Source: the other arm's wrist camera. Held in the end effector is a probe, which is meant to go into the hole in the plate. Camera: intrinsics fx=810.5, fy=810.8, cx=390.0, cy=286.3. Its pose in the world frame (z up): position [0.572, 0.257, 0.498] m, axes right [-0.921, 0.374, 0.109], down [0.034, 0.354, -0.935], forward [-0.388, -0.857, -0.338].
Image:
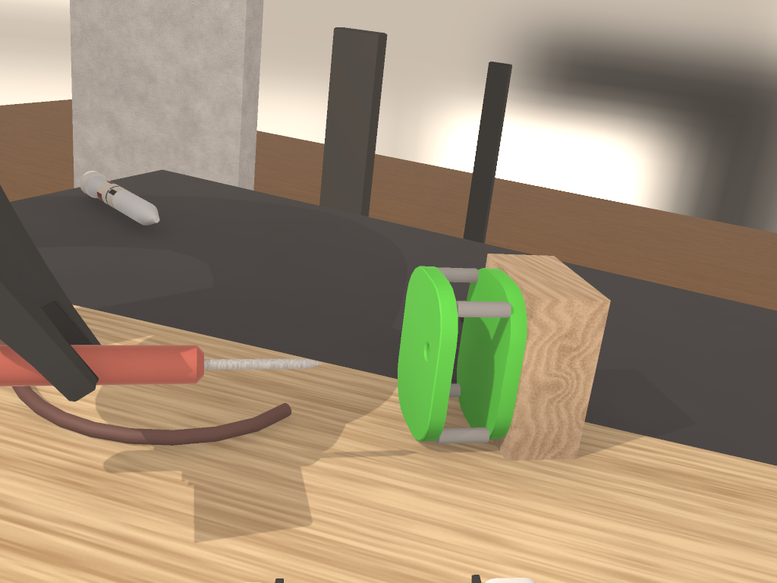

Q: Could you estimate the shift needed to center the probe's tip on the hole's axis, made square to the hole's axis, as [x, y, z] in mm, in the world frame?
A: [-3.3, -20.9, -6.0]
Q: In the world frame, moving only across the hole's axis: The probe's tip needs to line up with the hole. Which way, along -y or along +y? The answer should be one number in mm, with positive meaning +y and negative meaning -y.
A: -21
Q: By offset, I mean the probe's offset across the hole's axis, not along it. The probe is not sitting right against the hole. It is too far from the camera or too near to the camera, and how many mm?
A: Too near to the camera, by 22 mm.
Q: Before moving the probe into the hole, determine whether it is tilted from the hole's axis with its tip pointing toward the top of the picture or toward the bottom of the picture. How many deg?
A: 0 degrees
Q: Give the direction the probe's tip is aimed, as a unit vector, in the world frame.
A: [-0.99, 0.16, 0.01]
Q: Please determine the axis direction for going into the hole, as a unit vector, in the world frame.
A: [-0.99, 0.16, 0.00]
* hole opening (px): [426, 351]
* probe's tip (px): [321, 363]
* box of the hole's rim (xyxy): [424, 343, 429, 359]
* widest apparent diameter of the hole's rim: 17 px
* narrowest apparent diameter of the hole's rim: 5 px
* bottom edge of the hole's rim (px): [426, 359]
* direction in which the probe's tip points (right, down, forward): [0.97, 0.02, 0.25]
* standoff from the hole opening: 38 mm
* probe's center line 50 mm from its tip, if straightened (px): [138, 363]
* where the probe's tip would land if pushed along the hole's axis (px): [448, 363]
